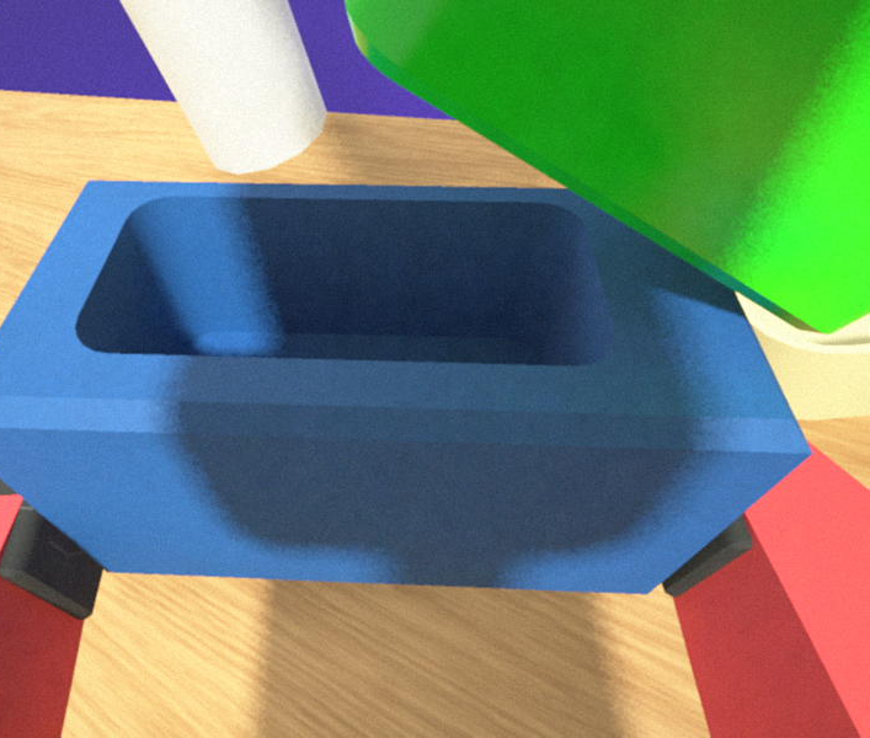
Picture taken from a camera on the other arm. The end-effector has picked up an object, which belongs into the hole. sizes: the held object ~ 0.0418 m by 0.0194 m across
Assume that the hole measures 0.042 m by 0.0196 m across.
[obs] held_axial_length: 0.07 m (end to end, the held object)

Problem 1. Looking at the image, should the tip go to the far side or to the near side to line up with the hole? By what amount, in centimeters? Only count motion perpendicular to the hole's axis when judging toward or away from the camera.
Near side, 0.37 cm
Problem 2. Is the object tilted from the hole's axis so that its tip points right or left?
Left
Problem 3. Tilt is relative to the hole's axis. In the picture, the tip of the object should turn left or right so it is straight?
right
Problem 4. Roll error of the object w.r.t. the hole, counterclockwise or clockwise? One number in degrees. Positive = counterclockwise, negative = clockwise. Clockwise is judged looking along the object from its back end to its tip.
+1
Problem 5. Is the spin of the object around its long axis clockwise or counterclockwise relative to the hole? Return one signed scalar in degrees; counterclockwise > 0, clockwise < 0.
+1
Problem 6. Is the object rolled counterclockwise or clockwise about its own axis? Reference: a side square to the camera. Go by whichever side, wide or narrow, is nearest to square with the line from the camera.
Counterclockwise
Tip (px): [602, 152]
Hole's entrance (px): [347, 269]
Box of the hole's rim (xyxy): [59, 195, 625, 367]
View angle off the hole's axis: 48 deg
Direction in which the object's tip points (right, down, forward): [-0.51, 0.52, 0.68]
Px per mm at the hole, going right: 11.7
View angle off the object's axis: 75 deg
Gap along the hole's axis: 1.03 cm
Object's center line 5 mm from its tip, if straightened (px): [625, 80]
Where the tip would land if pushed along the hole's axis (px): [566, 263]
